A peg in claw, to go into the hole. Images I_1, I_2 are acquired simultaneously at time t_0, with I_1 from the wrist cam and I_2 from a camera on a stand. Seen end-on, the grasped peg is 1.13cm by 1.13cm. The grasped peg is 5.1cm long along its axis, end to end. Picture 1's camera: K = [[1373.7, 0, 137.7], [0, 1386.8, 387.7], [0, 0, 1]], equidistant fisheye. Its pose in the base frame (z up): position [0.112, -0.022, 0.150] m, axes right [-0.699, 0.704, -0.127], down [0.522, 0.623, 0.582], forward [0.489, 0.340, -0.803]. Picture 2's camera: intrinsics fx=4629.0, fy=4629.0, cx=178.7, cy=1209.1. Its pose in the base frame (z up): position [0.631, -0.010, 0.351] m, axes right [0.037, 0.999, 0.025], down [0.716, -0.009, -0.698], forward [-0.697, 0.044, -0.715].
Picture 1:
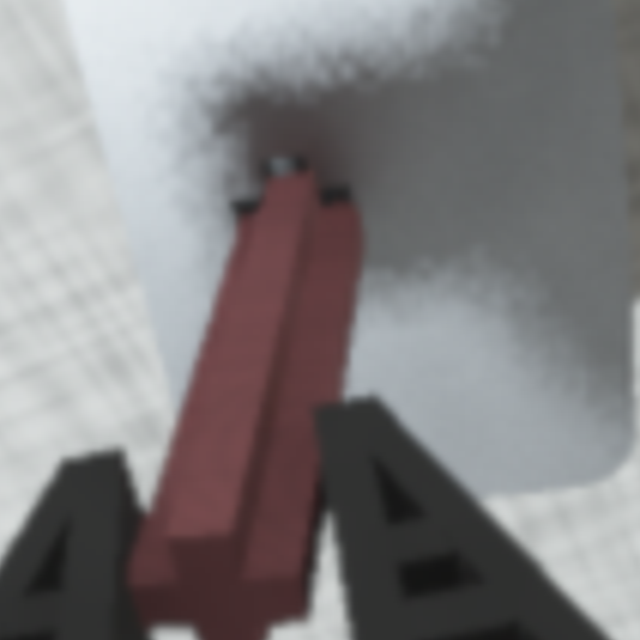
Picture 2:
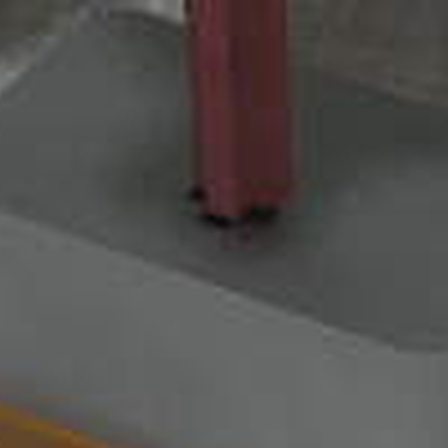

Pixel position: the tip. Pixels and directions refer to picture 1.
(302, 229)

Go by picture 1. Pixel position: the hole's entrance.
(293, 212)

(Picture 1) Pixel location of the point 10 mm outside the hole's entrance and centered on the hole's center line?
(289, 267)

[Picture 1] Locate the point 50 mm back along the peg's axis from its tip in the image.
(219, 591)

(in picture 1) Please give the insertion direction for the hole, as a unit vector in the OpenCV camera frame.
[0.13, -0.58, 0.80]

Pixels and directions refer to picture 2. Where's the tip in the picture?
(244, 189)

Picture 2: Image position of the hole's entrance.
(233, 203)

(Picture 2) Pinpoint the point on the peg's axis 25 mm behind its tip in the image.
(235, 10)

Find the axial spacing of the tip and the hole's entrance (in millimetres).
2 mm

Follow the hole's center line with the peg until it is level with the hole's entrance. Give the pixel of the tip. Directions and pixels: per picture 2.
(243, 202)

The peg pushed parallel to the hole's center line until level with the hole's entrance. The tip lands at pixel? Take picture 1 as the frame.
(303, 220)

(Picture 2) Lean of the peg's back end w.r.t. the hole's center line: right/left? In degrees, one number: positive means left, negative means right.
4

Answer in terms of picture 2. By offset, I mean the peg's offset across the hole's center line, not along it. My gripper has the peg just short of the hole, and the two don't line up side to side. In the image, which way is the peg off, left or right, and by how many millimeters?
Right, 1 mm

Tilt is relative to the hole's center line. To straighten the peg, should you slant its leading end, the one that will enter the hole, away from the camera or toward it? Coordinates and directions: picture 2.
toward

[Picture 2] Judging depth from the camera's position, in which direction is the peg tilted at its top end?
Toward the camera's position

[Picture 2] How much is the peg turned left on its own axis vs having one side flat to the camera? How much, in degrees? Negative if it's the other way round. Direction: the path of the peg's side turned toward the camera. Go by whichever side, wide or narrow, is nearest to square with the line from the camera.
30
